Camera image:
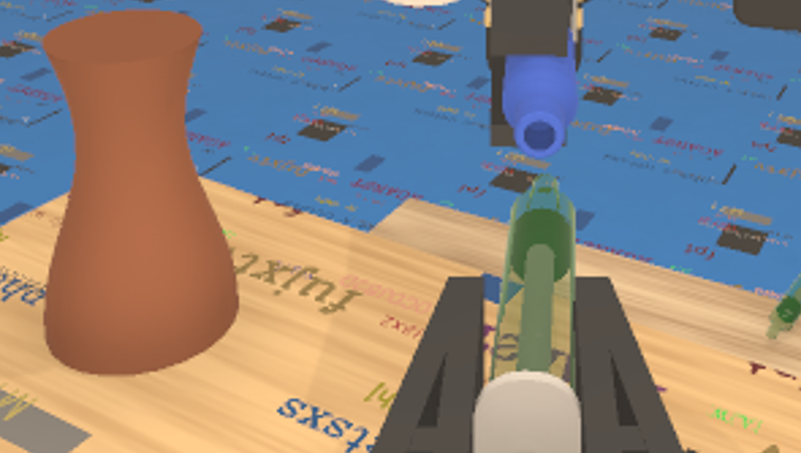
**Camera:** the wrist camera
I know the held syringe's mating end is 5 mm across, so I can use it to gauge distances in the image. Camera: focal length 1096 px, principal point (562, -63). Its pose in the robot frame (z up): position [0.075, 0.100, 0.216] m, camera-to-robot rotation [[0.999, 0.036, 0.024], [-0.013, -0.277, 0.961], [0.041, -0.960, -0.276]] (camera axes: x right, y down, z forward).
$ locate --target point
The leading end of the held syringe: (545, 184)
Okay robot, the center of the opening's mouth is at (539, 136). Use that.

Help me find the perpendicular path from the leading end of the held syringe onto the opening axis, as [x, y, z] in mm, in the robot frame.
[-1.1, 0.2, 3.6]
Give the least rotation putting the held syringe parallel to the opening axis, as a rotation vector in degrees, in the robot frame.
[2, 0, 2]
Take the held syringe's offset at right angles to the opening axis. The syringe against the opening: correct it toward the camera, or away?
toward the camera
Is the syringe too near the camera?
No
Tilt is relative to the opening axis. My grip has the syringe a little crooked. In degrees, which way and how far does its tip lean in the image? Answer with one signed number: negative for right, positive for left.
-2°
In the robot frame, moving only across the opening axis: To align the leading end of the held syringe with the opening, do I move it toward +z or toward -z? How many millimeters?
3.6 mm +z
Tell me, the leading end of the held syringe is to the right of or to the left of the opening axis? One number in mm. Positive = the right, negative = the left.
0.9
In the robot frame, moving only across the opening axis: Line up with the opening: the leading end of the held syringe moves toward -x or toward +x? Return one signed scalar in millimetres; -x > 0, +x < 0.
1.1
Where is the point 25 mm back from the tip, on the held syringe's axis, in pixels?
(540, 262)
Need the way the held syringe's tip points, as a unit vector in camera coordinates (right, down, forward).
[0.01, -0.20, 0.98]
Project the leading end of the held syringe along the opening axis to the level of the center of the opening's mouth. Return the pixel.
(545, 156)
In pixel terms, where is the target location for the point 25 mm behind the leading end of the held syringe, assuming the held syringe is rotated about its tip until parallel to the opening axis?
(545, 267)
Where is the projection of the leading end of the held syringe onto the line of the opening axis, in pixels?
(539, 163)
